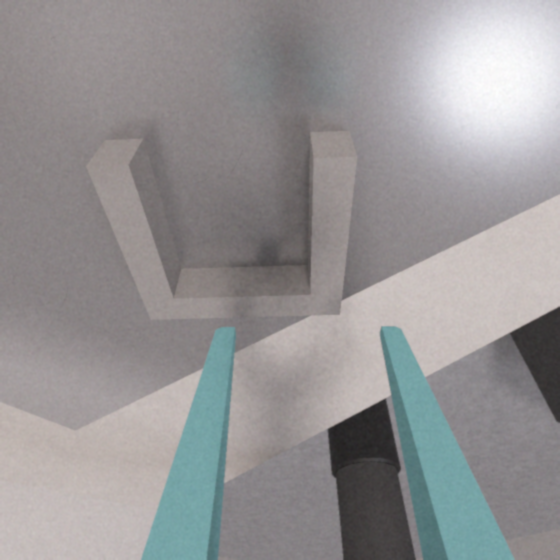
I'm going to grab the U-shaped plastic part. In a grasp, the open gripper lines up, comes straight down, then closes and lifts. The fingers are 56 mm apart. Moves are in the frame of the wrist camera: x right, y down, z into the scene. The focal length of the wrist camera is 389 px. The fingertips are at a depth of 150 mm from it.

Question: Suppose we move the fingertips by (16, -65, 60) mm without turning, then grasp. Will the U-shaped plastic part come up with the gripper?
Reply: Yes.

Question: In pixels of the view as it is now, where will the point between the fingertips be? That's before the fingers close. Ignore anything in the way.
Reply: (328, 196)

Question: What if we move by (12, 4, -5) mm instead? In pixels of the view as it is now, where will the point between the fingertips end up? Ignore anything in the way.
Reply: (340, 342)

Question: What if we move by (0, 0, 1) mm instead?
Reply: (306, 329)
